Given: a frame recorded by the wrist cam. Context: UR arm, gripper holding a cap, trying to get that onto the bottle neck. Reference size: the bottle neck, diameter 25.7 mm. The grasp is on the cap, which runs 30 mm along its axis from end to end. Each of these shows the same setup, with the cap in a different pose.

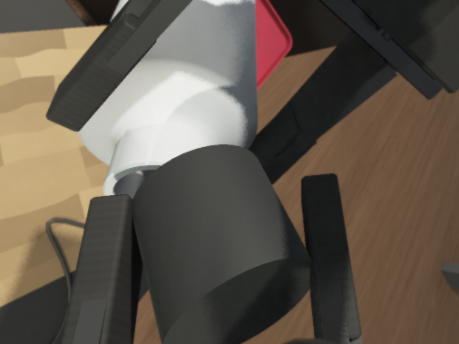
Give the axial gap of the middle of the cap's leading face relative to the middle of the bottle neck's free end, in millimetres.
6 mm

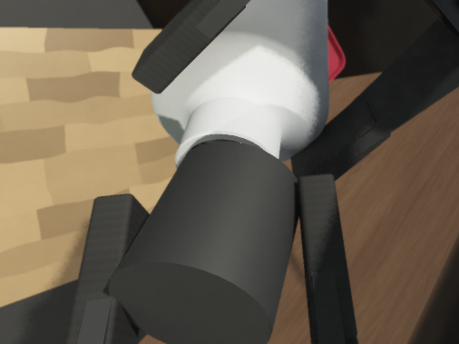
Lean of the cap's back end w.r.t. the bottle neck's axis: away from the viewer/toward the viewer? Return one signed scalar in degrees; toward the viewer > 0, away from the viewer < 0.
2
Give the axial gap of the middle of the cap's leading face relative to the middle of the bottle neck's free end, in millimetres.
6 mm

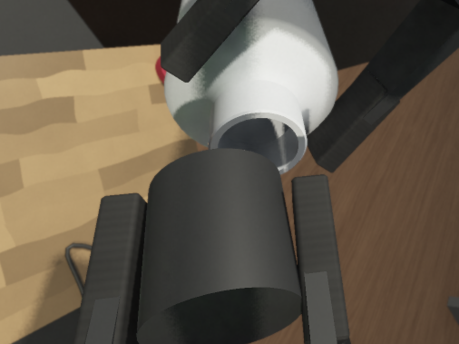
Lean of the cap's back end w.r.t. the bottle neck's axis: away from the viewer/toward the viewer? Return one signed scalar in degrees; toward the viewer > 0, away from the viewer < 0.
-7
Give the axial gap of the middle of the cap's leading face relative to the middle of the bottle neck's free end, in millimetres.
10 mm

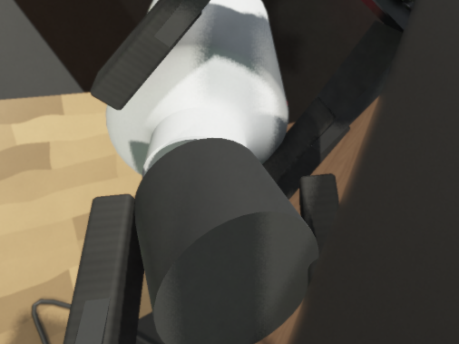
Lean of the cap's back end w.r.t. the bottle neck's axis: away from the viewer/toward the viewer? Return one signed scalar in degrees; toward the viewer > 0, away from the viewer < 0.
12
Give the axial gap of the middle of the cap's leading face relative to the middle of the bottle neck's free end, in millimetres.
6 mm
